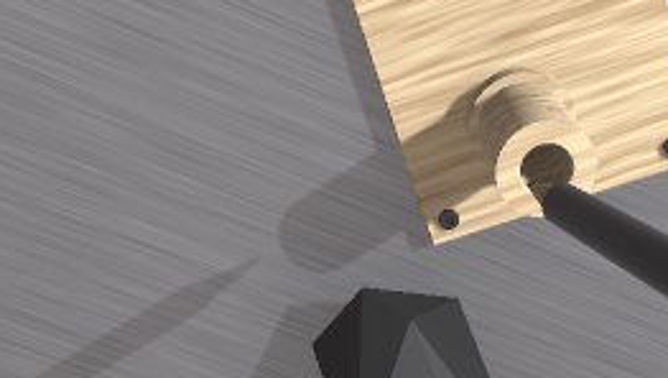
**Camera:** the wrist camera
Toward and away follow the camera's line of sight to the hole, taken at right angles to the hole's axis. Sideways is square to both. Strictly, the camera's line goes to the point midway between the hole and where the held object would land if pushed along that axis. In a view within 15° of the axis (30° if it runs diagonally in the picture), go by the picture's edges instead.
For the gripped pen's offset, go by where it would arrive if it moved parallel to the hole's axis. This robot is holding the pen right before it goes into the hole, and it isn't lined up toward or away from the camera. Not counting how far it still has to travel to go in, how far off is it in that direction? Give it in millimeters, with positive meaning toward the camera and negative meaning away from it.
+2 mm

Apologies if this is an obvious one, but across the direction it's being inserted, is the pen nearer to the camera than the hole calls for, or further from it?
nearer

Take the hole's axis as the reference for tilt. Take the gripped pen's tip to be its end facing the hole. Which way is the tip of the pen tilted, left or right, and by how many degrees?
Left, 12 degrees

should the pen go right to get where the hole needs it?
yes

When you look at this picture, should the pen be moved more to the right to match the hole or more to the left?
right

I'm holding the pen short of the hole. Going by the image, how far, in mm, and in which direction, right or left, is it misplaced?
4 mm, left
